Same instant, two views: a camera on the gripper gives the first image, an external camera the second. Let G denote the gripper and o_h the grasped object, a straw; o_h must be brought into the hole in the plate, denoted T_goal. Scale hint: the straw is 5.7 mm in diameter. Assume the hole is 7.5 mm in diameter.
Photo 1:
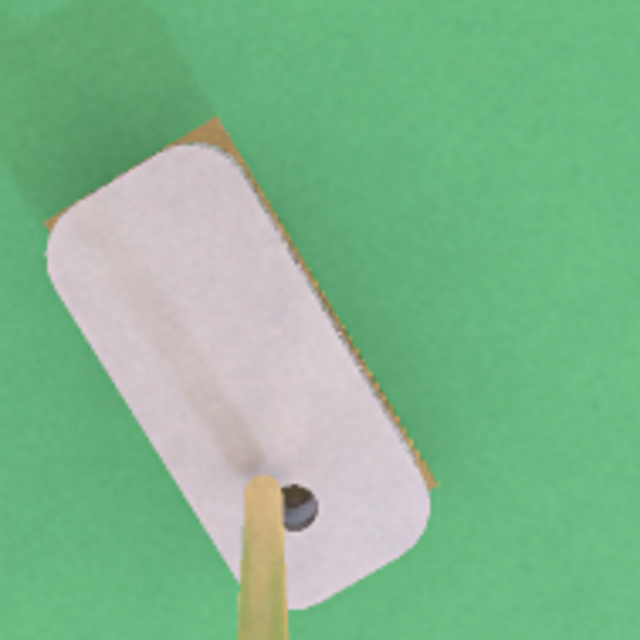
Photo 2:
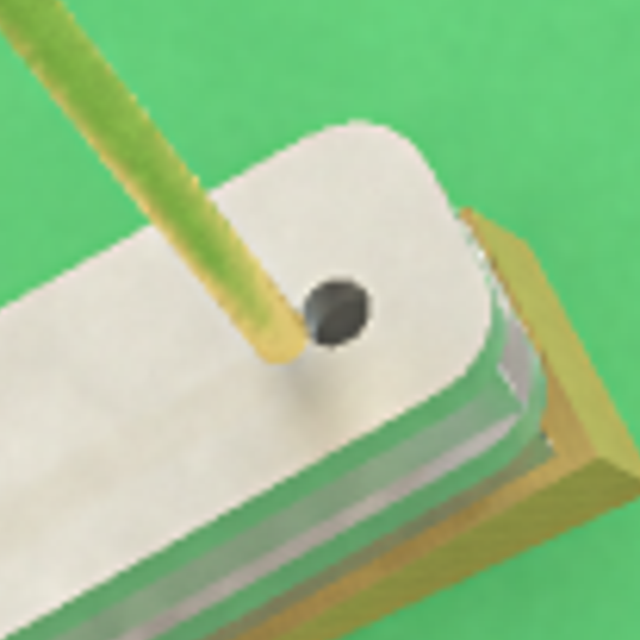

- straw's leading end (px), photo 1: (263, 493)
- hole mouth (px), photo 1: (294, 508)
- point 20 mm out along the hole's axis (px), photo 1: (296, 539)
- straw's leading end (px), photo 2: (281, 338)
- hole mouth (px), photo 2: (335, 312)
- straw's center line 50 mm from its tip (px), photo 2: (112, 121)
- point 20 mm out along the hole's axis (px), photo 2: (275, 231)
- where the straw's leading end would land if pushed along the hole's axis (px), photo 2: (296, 357)
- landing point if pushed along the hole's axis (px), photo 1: (263, 485)

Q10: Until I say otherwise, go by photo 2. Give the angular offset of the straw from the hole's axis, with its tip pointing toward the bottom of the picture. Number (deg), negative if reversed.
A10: 0

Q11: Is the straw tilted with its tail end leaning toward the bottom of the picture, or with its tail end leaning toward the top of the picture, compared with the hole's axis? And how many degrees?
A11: 0°

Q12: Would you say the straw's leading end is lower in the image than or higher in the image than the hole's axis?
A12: lower

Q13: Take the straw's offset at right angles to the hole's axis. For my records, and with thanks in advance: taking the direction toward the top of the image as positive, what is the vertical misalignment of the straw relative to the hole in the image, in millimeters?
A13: -5 mm

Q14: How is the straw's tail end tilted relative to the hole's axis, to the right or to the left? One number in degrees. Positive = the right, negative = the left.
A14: 0

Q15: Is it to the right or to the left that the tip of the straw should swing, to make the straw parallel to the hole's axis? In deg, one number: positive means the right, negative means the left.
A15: 0

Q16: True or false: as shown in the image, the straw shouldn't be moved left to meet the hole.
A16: True

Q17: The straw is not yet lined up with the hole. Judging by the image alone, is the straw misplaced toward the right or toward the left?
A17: Toward the left
